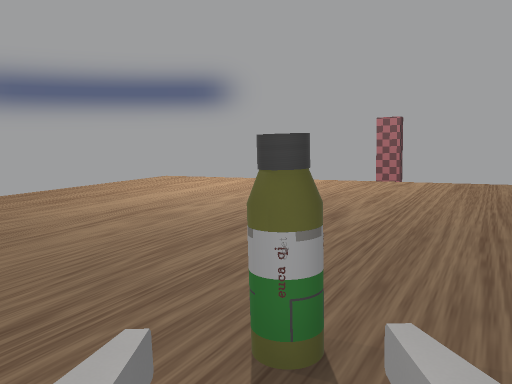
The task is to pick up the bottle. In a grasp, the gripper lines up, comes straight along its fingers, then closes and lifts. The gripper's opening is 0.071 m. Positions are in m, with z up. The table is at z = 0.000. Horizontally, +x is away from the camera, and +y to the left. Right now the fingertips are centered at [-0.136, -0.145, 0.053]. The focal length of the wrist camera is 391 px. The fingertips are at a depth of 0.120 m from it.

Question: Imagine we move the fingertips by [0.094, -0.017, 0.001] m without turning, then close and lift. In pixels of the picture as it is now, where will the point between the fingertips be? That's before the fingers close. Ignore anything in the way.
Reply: [294, 255]

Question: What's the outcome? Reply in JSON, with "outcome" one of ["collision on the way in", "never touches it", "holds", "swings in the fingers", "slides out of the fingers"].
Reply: {"outcome": "holds"}

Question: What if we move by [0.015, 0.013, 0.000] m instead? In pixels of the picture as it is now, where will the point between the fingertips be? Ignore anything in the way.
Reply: [227, 326]
